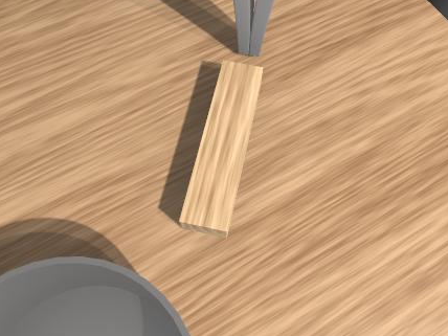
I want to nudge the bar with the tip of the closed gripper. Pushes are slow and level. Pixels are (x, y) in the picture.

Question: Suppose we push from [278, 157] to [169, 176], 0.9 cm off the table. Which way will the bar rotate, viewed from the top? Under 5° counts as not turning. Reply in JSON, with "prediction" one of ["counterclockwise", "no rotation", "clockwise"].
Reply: {"prediction": "clockwise"}
